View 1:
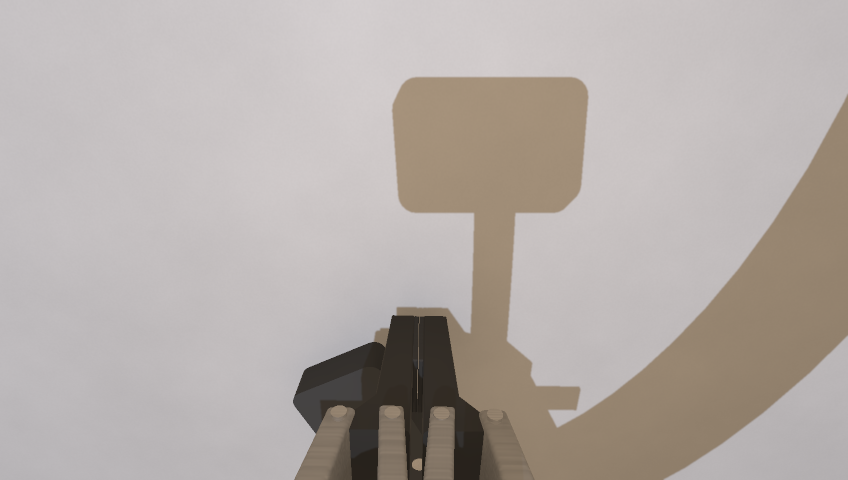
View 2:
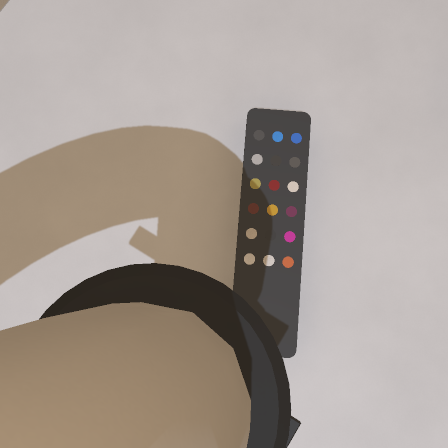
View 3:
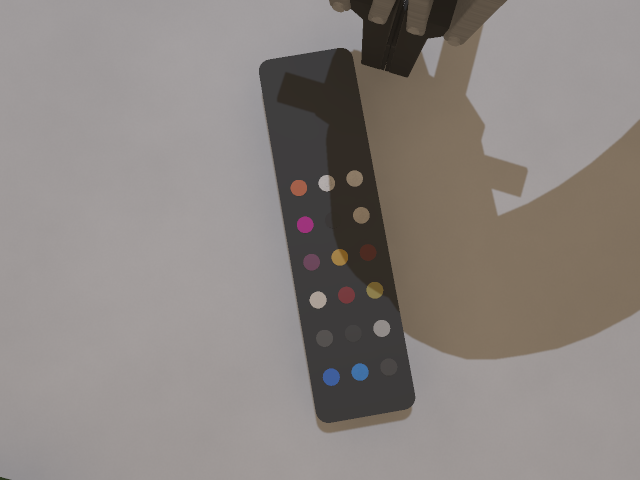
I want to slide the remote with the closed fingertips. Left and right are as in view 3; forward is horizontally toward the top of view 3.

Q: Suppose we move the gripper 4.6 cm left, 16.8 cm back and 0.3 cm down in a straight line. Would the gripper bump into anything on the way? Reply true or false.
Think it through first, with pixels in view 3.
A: Path of the gripper's tip: (391, 46) to (286, 435)
Height above the table: 1.1 cm to 0.8 cm
After 0.9 cm, a finger hits the remote at (356, 77).
Answer: true
